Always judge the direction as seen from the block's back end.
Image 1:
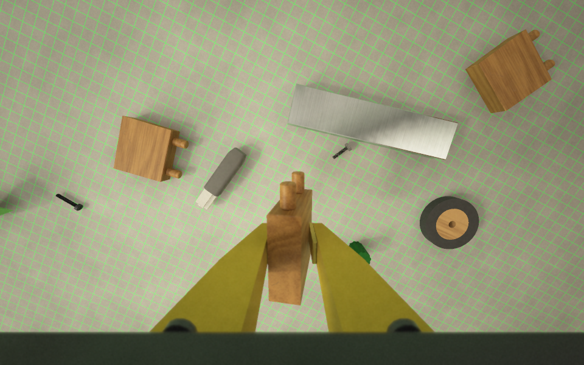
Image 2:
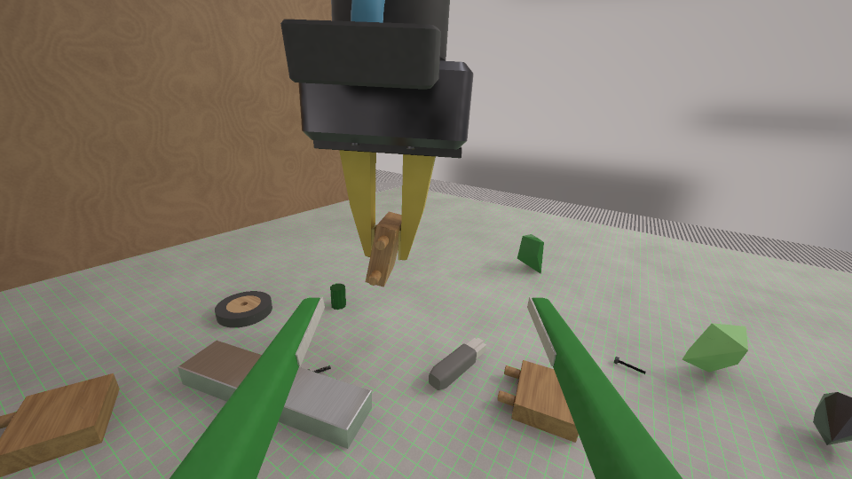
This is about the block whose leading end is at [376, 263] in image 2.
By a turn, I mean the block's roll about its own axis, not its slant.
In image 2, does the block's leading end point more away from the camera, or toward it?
toward

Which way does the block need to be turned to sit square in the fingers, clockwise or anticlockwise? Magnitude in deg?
clockwise, 11 degrees
